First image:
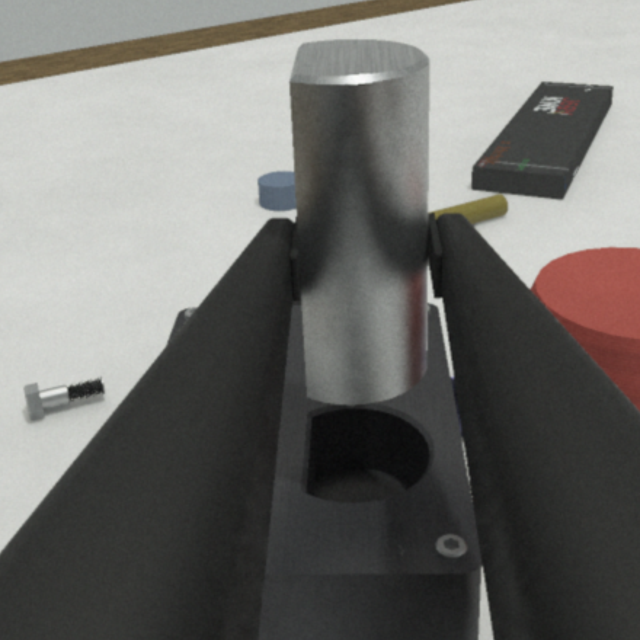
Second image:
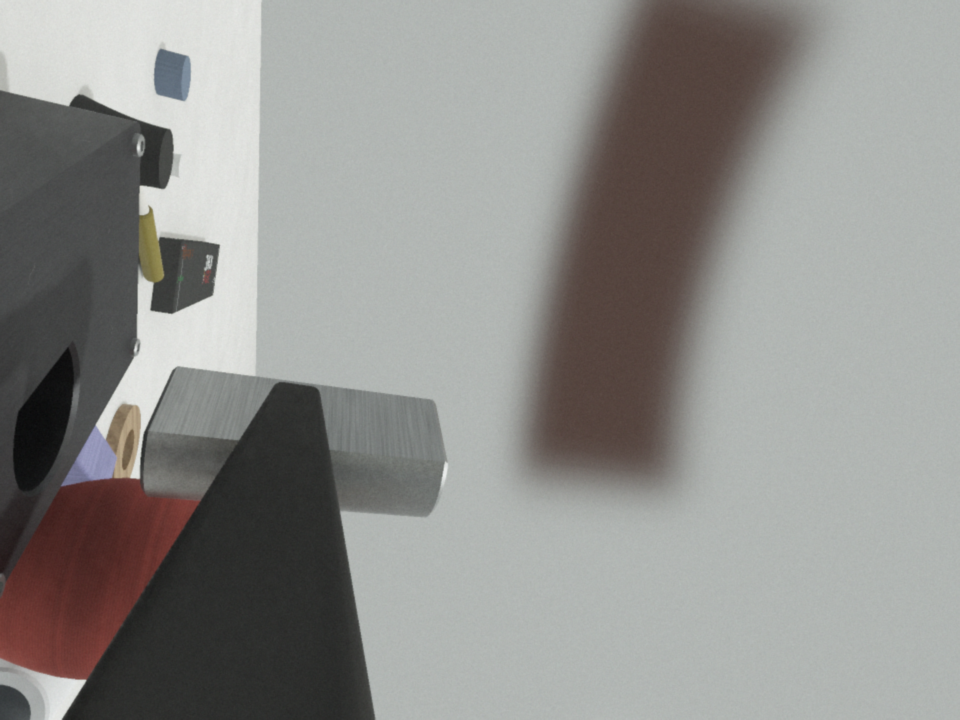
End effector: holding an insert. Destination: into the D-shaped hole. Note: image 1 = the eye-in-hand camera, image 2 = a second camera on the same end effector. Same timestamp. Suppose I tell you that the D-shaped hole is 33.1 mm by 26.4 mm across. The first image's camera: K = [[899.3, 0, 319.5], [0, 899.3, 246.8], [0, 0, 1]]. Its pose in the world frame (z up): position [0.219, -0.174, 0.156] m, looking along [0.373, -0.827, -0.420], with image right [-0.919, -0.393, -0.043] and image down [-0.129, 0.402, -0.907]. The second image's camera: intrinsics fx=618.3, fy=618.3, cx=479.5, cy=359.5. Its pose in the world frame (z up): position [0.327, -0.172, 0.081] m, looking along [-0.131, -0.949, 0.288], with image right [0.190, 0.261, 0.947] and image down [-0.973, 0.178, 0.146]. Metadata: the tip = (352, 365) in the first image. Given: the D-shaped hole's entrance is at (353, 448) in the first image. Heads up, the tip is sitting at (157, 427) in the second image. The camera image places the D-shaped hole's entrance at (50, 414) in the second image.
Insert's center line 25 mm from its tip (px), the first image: (349, 258)
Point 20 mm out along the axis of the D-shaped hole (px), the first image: (351, 371)
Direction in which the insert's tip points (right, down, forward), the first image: [0.04, 0.91, 0.42]
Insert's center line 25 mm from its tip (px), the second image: (272, 439)
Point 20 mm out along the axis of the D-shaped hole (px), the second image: (151, 425)
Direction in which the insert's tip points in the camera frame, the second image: [-0.95, -0.15, -0.29]
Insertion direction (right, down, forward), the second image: [-0.95, -0.15, -0.29]
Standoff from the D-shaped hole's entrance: 21.3 mm
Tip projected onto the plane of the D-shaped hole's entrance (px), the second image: (50, 415)
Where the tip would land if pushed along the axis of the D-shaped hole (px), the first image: (355, 448)

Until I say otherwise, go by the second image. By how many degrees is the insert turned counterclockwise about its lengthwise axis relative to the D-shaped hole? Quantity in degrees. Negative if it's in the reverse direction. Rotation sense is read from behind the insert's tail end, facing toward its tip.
0

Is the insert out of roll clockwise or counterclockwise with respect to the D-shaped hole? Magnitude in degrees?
0°

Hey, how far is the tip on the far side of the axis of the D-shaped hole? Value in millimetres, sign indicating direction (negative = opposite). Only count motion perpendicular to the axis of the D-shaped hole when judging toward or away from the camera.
0.1
